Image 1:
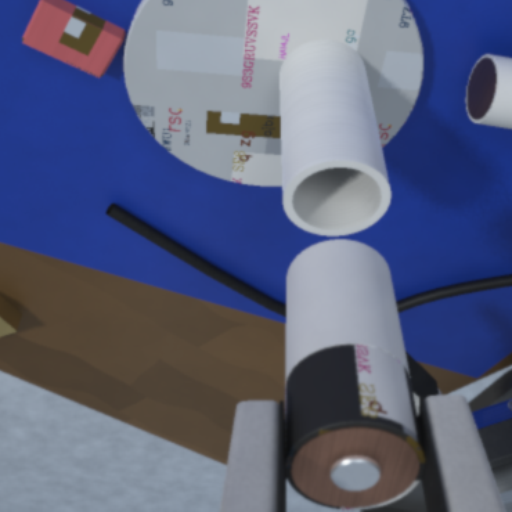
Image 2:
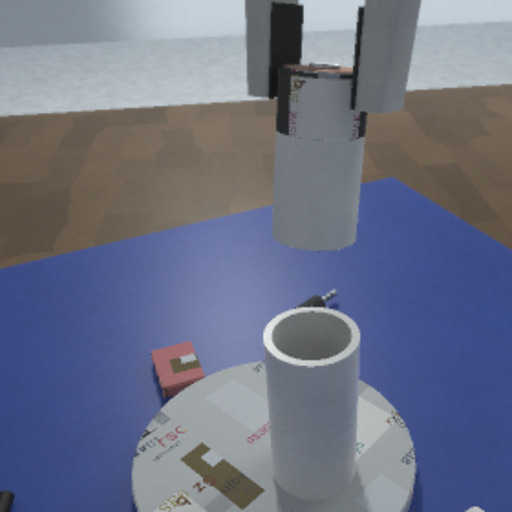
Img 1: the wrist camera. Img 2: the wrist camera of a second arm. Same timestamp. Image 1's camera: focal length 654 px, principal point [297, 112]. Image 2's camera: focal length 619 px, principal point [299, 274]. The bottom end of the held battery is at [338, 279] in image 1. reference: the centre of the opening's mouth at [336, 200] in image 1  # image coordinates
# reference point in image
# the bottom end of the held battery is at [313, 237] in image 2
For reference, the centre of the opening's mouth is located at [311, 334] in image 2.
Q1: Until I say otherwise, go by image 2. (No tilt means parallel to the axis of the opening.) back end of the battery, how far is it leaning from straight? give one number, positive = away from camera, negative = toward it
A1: +10°
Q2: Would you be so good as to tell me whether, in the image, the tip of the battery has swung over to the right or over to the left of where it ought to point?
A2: It has swung 4° over to the left.
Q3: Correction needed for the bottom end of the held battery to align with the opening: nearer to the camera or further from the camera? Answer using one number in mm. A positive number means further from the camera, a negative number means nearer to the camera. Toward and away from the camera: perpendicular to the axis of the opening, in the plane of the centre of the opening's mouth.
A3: -6.5
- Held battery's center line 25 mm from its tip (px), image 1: [345, 359]
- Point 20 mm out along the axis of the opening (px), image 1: [343, 253]
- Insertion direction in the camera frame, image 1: [-0.04, -0.62, 0.78]
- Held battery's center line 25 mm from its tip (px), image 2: [318, 157]
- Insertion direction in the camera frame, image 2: [0.02, 0.85, 0.53]
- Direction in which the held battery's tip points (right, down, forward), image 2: [-0.05, 0.92, 0.38]
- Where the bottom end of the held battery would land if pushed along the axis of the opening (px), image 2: [314, 322]
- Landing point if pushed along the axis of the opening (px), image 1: [328, 185]
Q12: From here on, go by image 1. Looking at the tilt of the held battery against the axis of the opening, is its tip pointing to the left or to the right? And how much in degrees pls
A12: 1° right
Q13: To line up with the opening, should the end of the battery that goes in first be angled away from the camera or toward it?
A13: toward
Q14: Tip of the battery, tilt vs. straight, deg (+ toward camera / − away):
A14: -11°
